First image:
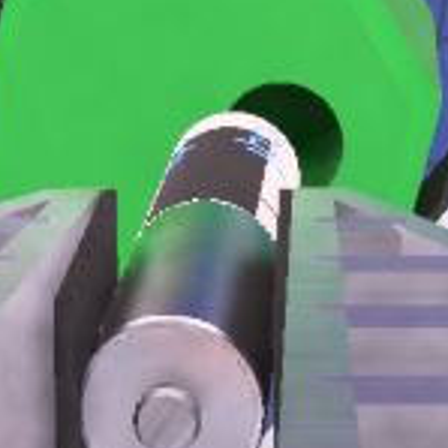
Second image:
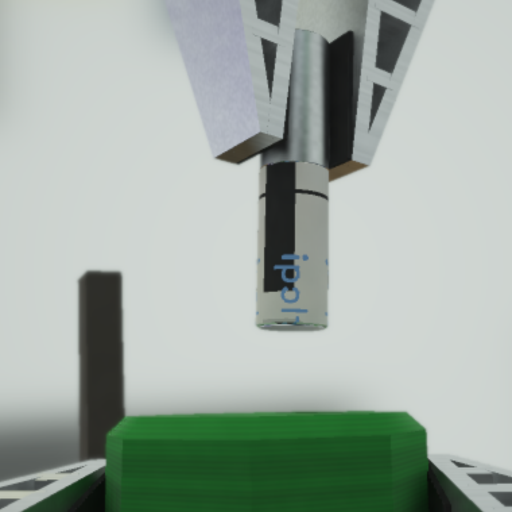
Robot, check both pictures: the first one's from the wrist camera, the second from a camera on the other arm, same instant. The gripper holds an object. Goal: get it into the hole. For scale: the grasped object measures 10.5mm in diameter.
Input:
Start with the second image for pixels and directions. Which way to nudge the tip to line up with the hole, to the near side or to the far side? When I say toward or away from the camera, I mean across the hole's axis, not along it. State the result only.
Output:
Far side
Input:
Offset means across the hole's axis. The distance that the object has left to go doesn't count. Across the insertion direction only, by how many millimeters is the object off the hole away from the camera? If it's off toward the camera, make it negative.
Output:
-1.3 mm
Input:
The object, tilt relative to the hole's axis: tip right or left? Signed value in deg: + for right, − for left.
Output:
-1.8
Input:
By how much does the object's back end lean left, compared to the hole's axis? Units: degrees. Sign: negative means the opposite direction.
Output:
-1.8
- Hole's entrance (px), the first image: (281, 144)
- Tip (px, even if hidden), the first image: (234, 174)
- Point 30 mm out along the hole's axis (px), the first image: (249, 252)
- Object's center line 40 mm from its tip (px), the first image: (177, 381)
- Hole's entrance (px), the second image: (311, 412)
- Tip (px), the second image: (291, 328)
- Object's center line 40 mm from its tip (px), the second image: (295, 68)
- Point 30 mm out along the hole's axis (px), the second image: (307, 209)
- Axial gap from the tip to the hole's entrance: 11.9 mm
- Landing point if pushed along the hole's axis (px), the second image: (293, 413)
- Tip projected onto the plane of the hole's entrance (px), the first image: (248, 138)
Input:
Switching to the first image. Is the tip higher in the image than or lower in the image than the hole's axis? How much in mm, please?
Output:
Higher, 0.4 mm
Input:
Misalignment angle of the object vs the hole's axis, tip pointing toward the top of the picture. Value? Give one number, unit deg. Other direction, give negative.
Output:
+1.2
